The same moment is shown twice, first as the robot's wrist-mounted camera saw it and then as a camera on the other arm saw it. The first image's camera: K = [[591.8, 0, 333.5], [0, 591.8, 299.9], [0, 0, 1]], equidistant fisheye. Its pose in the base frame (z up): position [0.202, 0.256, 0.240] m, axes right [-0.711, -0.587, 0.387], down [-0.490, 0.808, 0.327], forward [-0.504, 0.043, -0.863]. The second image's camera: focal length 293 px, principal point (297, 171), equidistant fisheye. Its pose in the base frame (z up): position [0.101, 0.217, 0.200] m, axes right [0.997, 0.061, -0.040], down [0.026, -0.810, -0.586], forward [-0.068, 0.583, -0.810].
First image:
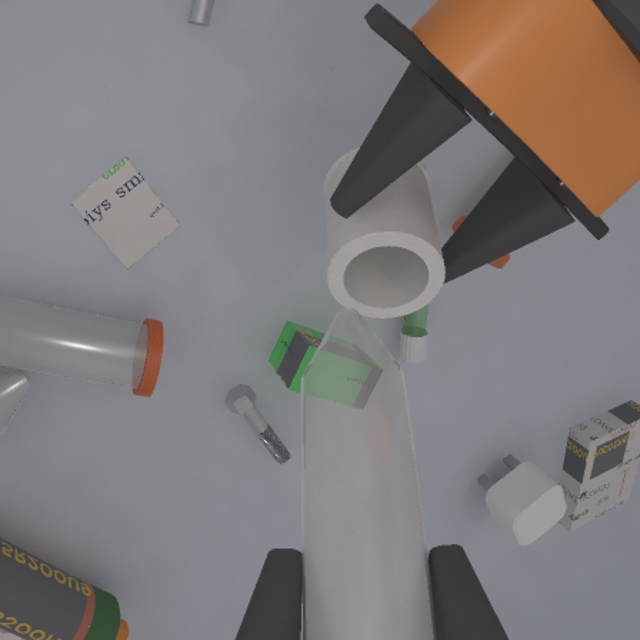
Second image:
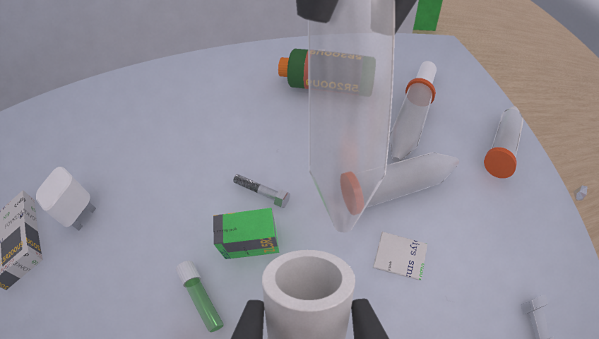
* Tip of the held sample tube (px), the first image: (348, 315)
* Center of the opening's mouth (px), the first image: (386, 278)
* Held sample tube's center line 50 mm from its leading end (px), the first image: (358, 470)
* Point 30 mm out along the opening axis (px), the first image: (392, 352)
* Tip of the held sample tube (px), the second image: (343, 227)
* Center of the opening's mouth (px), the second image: (308, 276)
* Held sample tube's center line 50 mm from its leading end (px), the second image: (350, 94)
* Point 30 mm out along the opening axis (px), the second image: (310, 212)
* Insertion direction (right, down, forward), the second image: [0.00, 0.93, 0.36]
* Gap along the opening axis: 21 mm
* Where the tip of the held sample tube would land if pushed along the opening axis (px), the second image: (339, 269)
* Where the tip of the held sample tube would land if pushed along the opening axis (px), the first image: (346, 266)
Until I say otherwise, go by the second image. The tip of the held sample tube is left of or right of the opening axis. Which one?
Right
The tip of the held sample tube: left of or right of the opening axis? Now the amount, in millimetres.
Right, 12 mm
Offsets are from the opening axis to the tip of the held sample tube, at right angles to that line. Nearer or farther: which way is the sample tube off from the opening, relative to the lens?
Farther
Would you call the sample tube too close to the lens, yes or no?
No
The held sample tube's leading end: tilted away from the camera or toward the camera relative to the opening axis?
Away
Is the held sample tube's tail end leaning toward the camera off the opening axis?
Yes
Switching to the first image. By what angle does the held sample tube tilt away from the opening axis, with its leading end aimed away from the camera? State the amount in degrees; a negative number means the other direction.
1
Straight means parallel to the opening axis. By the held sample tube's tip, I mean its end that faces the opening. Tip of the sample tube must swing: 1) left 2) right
2
